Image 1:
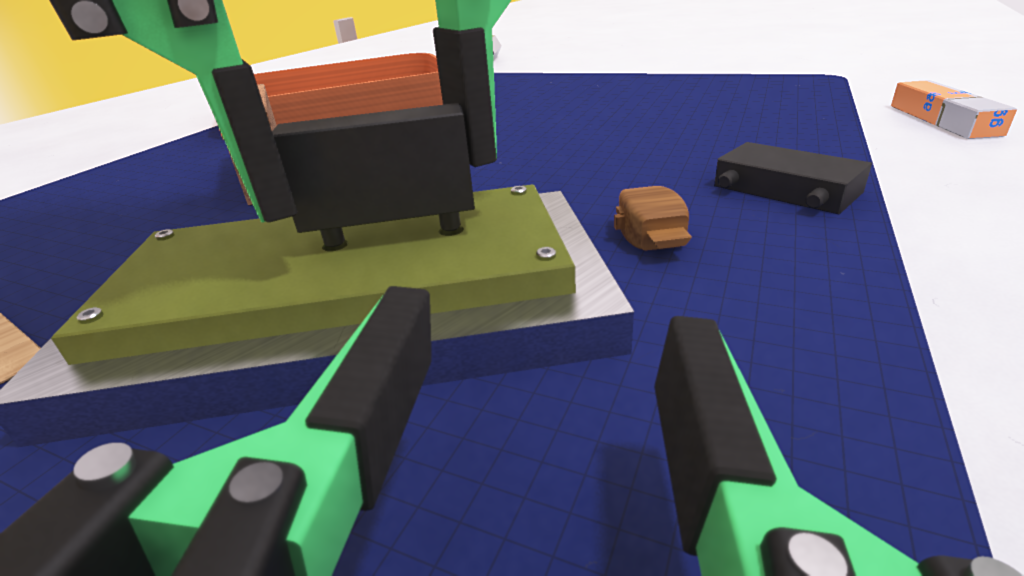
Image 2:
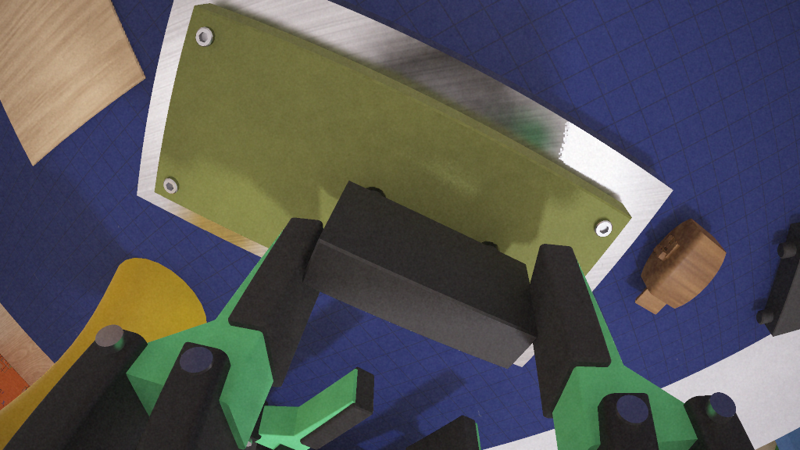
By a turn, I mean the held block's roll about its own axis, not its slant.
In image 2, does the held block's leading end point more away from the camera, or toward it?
away

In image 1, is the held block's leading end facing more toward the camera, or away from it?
away

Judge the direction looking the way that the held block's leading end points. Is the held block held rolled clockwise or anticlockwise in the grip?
clockwise
